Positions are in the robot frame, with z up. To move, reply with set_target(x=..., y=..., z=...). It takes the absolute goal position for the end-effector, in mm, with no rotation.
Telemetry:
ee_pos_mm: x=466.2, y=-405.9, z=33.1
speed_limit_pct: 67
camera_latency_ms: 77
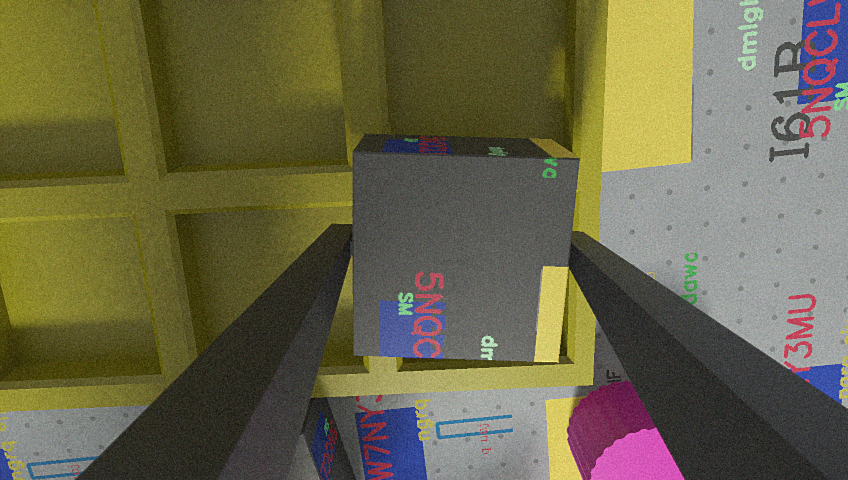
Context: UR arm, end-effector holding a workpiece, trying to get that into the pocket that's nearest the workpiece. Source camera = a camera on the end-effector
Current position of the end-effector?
x=466.2, y=-405.9, z=33.1
